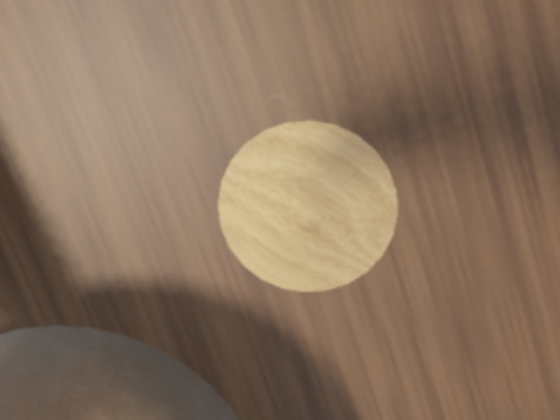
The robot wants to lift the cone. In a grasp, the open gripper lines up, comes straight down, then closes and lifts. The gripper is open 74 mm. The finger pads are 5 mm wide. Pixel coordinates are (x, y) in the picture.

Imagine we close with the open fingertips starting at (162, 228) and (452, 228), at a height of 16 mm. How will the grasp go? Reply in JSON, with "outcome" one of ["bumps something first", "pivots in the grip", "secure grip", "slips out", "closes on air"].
{"outcome": "closes on air"}
